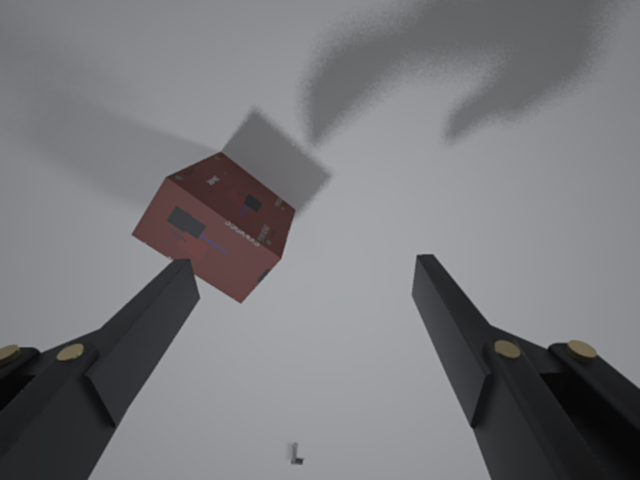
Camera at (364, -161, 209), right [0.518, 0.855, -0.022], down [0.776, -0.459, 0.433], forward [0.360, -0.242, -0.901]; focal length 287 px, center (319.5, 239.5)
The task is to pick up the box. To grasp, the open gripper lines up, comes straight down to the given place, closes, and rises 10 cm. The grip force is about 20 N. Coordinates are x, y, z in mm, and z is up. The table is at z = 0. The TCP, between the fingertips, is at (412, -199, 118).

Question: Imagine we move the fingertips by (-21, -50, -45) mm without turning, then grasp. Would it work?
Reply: Yes.

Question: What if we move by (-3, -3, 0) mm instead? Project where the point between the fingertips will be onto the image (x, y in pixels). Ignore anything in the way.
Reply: (293, 276)
